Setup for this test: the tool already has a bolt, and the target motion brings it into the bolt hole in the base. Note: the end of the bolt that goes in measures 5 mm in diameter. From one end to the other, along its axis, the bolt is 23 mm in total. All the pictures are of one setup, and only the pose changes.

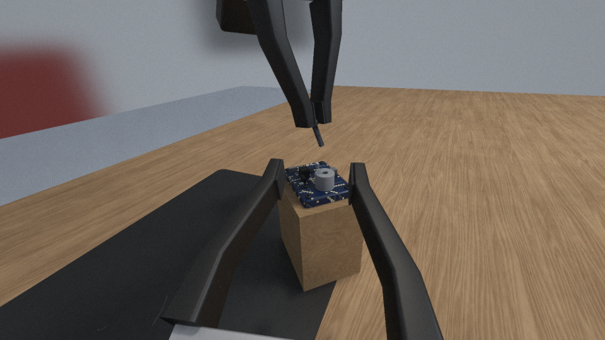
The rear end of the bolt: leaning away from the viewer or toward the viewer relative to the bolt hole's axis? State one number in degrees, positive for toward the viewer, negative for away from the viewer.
3
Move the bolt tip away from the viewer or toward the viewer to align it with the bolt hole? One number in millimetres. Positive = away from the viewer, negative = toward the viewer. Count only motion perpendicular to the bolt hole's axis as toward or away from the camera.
-3.0
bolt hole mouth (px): [324, 172]
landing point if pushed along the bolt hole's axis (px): [321, 170]

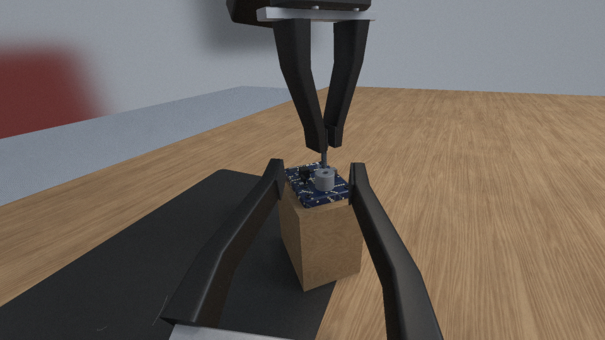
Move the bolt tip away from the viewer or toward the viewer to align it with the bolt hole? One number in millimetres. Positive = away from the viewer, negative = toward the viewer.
1.1
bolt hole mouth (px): [324, 172]
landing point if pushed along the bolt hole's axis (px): [324, 172]

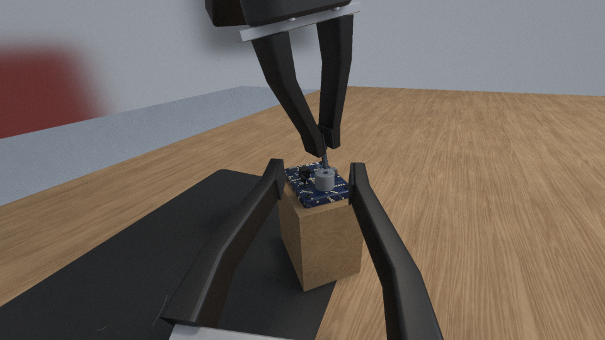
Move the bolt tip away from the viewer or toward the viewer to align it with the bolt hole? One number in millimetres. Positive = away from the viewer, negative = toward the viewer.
-0.5
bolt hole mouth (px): [324, 172]
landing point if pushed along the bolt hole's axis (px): [325, 172]

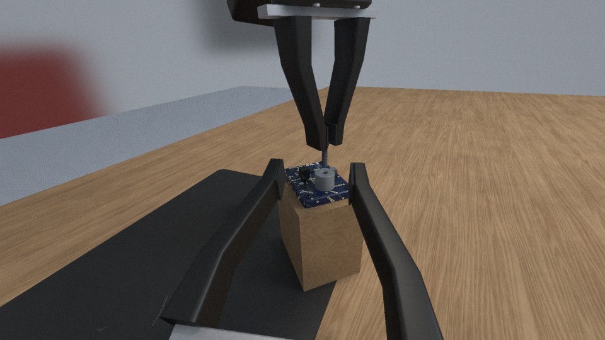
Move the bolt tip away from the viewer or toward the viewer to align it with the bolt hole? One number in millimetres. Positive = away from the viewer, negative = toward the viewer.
0.0
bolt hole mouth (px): [324, 172]
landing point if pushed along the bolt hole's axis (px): [324, 172]

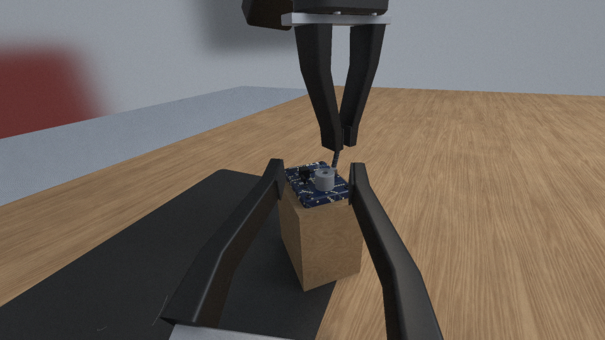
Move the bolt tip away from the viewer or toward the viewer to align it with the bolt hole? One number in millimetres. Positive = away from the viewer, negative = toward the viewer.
-3.7
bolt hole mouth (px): [324, 172]
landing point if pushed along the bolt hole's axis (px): [333, 170]

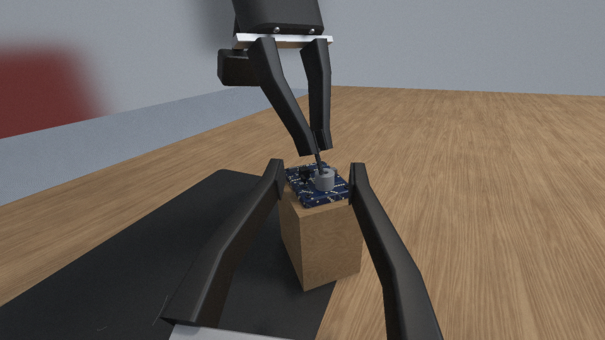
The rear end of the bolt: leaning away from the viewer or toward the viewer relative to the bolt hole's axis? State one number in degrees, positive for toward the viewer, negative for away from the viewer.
-19
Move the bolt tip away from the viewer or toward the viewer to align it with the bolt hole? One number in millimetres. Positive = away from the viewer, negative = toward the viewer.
6.1
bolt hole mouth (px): [324, 172]
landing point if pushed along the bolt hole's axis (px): [322, 175]
